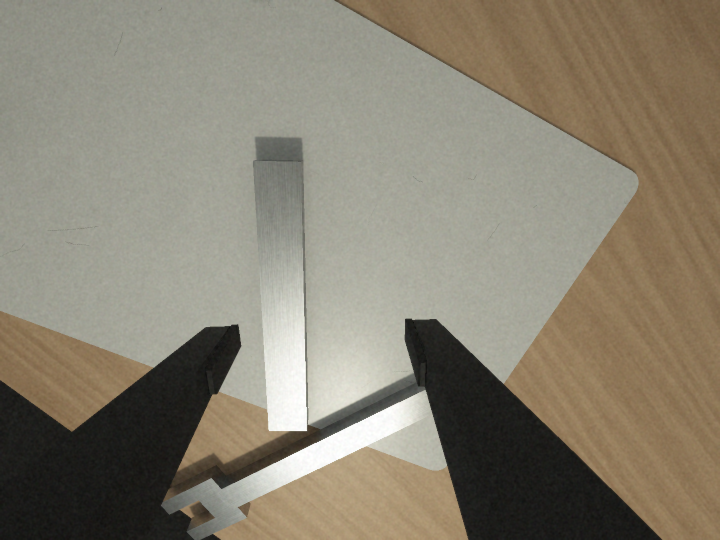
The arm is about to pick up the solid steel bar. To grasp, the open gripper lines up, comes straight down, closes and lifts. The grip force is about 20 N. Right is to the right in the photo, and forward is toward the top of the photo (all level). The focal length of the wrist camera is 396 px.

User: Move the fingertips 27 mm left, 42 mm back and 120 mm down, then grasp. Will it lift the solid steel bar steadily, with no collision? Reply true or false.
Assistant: true
